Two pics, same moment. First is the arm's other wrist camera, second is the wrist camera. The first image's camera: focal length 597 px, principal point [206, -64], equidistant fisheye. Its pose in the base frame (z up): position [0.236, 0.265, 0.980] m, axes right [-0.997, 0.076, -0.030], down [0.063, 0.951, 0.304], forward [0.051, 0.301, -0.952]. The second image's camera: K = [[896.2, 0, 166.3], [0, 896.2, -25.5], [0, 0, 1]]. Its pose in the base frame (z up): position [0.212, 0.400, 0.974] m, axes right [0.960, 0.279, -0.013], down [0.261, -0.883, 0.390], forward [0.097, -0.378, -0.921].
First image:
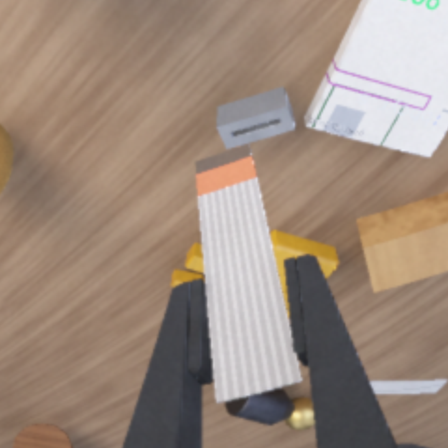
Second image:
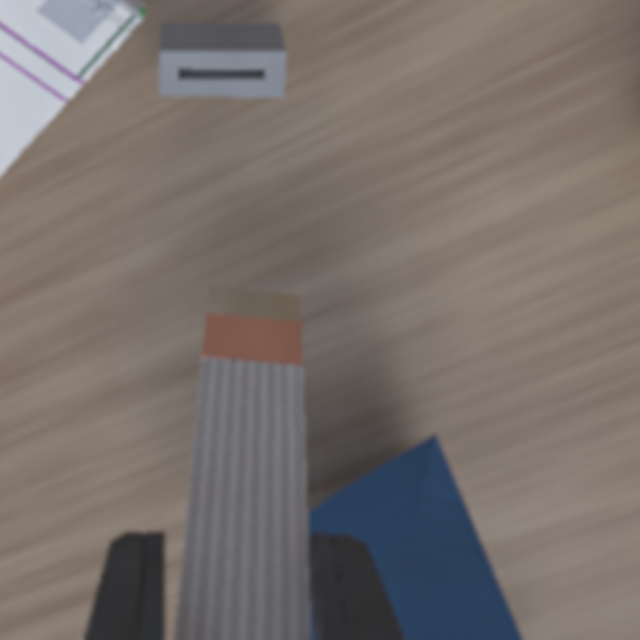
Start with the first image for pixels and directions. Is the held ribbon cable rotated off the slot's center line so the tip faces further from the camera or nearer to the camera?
Further
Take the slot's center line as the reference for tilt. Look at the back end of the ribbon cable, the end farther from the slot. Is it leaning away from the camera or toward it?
Toward it
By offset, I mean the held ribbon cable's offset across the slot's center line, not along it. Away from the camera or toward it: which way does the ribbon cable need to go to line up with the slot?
away
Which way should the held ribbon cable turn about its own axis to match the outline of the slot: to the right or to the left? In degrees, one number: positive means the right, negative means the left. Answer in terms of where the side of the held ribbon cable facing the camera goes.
0
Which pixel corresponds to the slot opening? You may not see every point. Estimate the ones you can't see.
[256, 128]
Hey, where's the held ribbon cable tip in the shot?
[222, 153]
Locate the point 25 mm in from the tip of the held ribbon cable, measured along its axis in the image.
[237, 250]
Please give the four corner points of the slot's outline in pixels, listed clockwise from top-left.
[232, 133], [278, 119], [280, 123], [234, 137]
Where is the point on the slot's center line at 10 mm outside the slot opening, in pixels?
[258, 155]
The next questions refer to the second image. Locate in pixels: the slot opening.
[222, 74]
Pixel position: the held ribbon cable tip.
[254, 292]
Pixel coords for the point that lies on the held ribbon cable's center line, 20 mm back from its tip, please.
[249, 447]
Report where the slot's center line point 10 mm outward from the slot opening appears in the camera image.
[226, 114]
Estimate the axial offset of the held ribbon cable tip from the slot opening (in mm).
24.8 mm
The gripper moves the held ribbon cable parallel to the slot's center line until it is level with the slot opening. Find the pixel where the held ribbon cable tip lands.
[240, 164]
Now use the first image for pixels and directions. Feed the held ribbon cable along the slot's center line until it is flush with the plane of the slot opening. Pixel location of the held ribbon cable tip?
[223, 82]
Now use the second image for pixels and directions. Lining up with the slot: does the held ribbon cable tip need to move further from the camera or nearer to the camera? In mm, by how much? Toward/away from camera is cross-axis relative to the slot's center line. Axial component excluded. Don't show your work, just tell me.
Nearer, 14.4 mm
